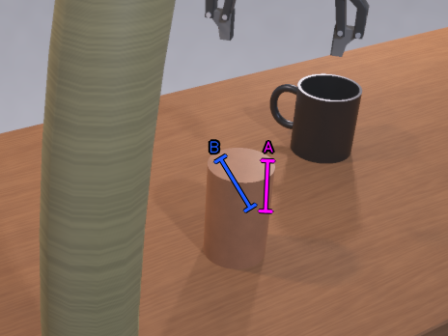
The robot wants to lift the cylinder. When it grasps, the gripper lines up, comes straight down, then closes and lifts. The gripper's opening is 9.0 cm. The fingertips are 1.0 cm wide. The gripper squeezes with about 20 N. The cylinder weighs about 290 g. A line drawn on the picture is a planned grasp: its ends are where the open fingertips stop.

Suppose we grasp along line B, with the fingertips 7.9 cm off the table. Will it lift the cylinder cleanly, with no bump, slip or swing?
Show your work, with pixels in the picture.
Open fingertips: [220, 158] and [250, 207]
Way in: clear.
The fingers overlap it by 2.2 cm from their tips.
Width at the pads: 6.3 cm
Once gripped, the pads press on it head-on.
Weight: about 290 g
Center of mass: [237, 208], 0.3 cm horizontally from the middle of where it's gripped
The pads can hold that.
Answer: Yes
